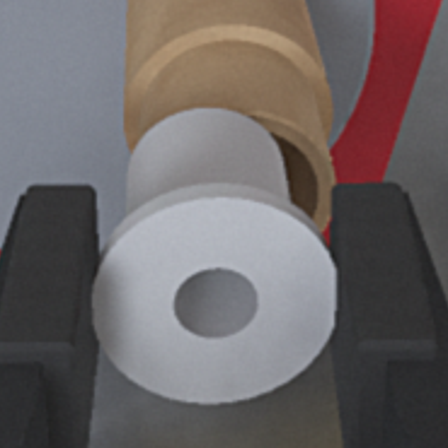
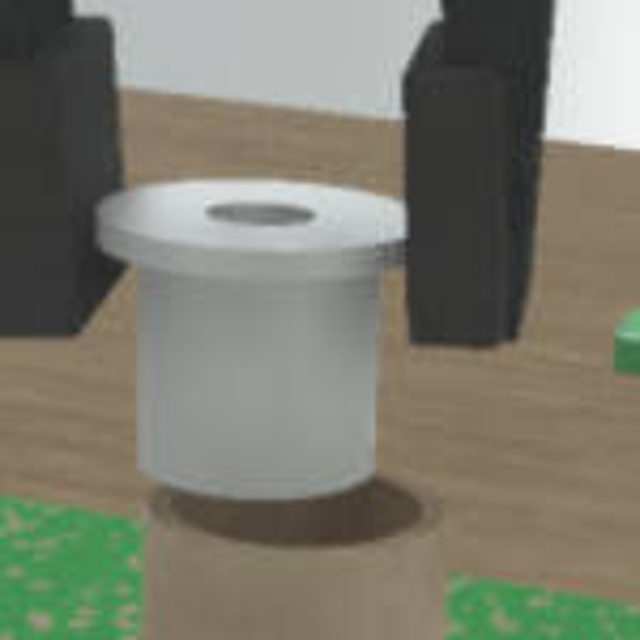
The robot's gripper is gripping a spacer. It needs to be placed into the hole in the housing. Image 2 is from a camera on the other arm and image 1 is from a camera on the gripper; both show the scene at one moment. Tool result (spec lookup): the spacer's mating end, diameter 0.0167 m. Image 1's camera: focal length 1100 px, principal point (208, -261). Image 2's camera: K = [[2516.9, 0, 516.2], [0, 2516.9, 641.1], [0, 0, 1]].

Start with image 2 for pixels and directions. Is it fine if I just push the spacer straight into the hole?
Not yet. Move the spacer 2.9 mm right and 4.6 mm toward the camera. Then guide it straight in.
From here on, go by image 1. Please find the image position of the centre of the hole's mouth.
(238, 197)
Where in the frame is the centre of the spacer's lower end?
(205, 176)
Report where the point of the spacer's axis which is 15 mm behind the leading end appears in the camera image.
(214, 279)
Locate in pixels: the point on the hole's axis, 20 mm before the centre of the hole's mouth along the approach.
(255, 343)
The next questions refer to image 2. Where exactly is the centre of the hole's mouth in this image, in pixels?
(297, 504)
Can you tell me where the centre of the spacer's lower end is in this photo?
(256, 462)
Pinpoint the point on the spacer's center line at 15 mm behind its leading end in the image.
(260, 256)
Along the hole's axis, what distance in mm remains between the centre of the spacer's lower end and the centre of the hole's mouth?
1.5 mm
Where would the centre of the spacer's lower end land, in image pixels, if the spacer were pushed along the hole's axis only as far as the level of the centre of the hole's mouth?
(256, 482)
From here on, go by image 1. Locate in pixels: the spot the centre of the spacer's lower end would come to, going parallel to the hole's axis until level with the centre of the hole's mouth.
(205, 167)
